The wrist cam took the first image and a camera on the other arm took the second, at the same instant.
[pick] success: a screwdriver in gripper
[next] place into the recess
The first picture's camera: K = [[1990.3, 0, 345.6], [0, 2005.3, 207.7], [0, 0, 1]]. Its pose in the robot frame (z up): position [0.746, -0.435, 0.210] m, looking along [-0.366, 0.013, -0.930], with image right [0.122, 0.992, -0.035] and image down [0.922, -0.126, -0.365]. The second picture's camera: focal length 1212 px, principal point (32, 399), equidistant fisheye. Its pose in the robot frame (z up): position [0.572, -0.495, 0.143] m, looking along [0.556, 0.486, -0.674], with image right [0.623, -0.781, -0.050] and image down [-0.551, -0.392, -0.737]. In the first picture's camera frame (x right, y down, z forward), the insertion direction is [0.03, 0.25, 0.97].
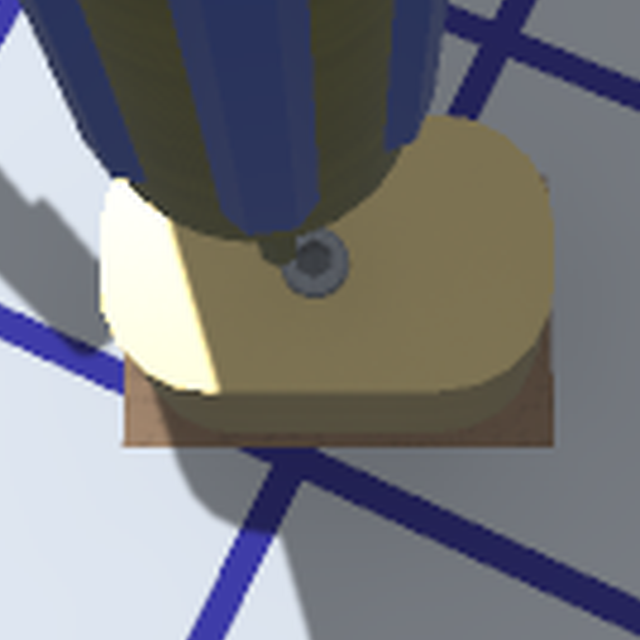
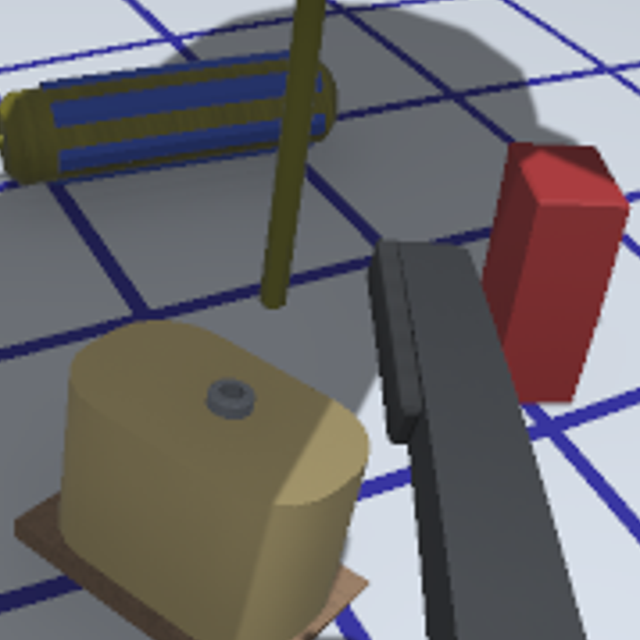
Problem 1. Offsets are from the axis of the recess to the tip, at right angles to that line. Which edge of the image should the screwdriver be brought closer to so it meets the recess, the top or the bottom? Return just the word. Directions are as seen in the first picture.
top
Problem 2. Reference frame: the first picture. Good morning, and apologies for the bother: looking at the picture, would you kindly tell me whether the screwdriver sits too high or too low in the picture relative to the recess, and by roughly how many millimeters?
Too low, by 2 mm
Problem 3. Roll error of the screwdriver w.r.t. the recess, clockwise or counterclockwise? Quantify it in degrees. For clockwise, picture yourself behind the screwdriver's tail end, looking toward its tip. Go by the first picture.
Hard to tell from this view: probably between 15° clockwise and 15° counterclockwise. I'd look again from closer, or from another side.
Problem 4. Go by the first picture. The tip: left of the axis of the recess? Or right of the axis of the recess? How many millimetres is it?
left, 2 mm
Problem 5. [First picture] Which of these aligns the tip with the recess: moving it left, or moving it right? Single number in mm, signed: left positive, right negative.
-2
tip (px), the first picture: (279, 248)
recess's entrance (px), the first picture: (313, 258)
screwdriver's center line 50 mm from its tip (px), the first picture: (253, 70)
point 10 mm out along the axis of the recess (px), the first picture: (308, 234)
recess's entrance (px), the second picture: (232, 391)
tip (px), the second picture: (271, 303)
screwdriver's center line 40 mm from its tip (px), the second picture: (309, 10)
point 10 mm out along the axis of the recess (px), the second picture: (242, 330)
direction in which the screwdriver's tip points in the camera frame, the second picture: [-0.02, 0.81, 0.59]
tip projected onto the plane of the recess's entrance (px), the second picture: (255, 391)
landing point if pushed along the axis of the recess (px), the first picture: (289, 283)
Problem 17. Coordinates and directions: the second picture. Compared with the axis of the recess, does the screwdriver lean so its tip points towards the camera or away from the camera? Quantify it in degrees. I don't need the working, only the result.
towards, 1°
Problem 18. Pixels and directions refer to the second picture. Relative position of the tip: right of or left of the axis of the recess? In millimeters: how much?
right, 3 mm
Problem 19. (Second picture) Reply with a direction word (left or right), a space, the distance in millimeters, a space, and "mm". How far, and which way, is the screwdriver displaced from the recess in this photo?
right 3 mm
